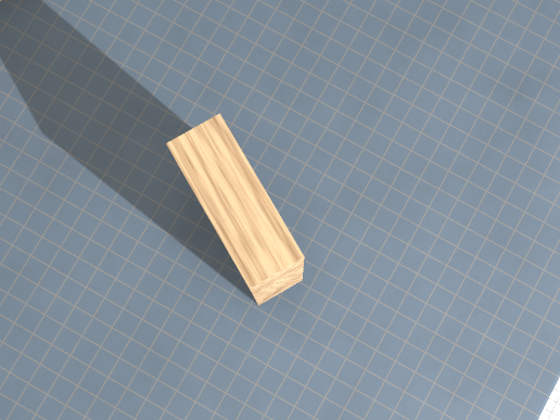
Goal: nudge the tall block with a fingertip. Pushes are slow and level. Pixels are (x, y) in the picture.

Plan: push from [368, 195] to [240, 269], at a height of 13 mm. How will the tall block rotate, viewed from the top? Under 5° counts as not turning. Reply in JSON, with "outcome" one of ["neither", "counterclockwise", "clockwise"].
{"outcome": "clockwise"}
